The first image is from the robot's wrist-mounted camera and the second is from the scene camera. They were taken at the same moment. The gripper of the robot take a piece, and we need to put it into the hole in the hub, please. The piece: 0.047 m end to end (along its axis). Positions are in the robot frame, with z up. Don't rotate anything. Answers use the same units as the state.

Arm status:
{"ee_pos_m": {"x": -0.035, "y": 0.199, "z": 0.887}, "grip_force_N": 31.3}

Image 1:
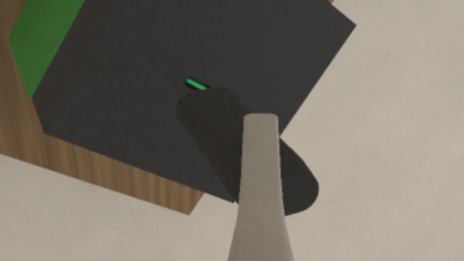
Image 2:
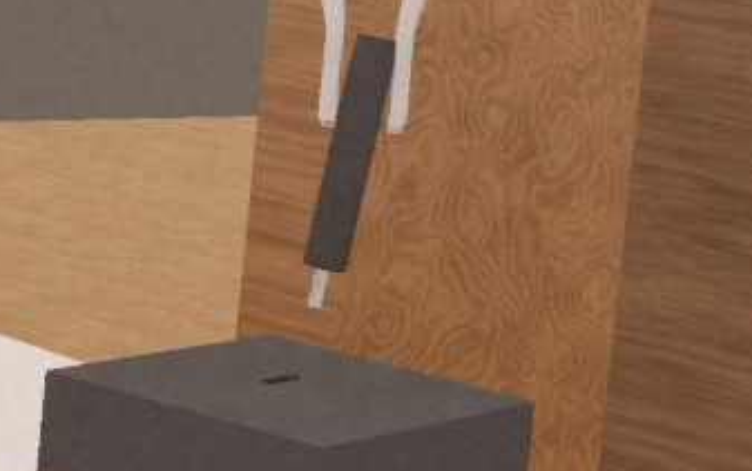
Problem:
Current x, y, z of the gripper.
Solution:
{"x": -0.035, "y": 0.199, "z": 0.887}
